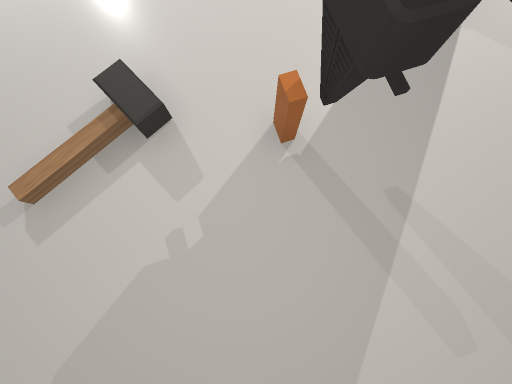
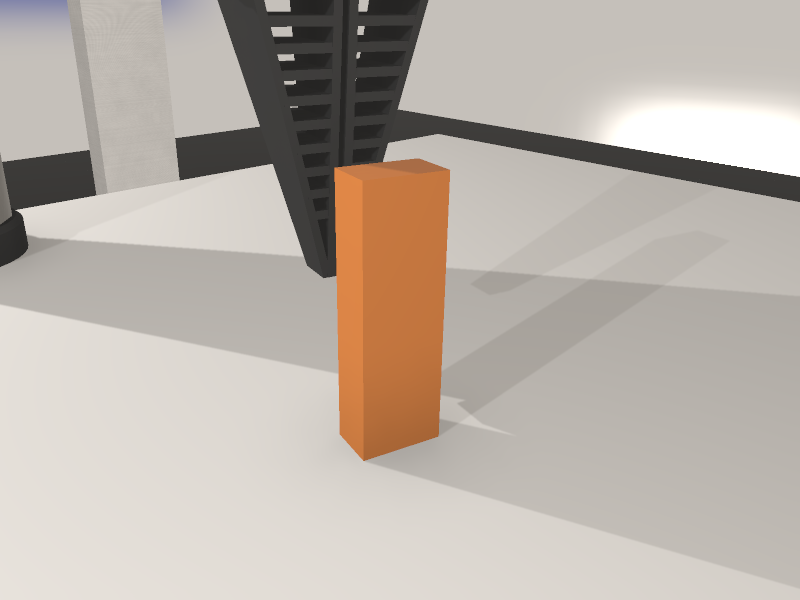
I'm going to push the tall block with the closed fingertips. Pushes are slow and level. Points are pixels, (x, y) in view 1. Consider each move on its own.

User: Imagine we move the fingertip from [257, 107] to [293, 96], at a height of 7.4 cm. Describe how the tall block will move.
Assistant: It starts to tip over.

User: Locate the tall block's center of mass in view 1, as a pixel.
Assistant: [287, 111]

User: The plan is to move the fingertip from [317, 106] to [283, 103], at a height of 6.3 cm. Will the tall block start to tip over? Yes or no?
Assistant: Yes
